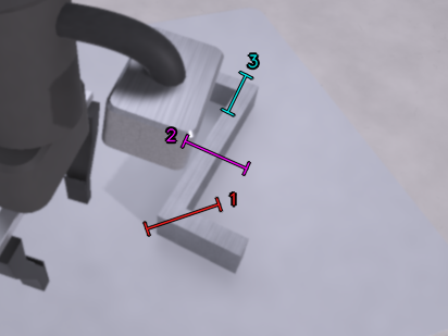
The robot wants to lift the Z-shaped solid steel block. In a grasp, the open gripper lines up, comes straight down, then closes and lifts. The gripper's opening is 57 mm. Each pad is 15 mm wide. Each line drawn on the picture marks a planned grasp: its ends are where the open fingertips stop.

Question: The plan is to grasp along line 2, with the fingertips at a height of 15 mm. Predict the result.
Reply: It's held firmly, and lifts cleanly.
